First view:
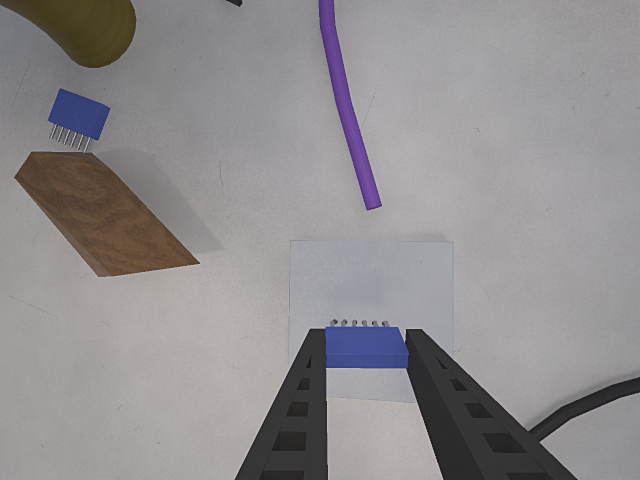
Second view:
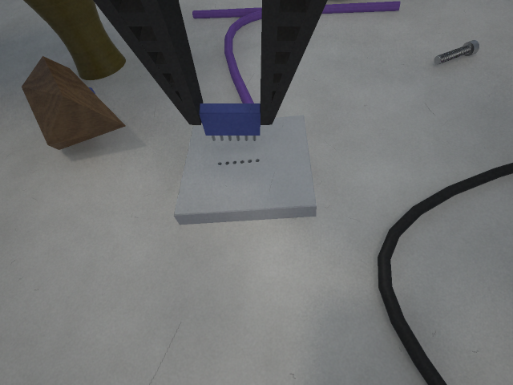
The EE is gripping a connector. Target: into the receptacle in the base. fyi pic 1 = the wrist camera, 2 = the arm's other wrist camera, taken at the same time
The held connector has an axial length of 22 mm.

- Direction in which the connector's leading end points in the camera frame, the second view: [0.00, 0.35, 0.94]
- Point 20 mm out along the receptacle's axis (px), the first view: (357, 335)
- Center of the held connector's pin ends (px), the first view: (359, 322)
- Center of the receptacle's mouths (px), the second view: (238, 162)
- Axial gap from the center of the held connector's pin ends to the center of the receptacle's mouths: 11.5 mm
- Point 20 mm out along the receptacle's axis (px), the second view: (229, 127)
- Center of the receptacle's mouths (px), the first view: (359, 322)
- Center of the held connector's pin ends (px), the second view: (234, 139)
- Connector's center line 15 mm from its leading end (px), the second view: (231, 119)
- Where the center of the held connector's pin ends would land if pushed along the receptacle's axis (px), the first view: (360, 316)
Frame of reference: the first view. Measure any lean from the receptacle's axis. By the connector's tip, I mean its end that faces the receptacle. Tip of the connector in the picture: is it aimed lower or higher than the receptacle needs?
higher
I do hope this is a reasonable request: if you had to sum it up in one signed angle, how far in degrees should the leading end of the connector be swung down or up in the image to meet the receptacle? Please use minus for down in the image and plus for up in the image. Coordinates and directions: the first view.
-17°
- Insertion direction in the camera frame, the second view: [0.13, 0.60, 0.79]
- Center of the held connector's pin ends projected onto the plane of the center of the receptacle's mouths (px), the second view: (239, 158)
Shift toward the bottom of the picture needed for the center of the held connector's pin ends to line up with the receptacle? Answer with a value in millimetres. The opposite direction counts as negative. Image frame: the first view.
2.3
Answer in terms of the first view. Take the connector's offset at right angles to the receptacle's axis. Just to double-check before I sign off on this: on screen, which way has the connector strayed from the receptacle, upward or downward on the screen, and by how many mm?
Upward, 2.3 mm
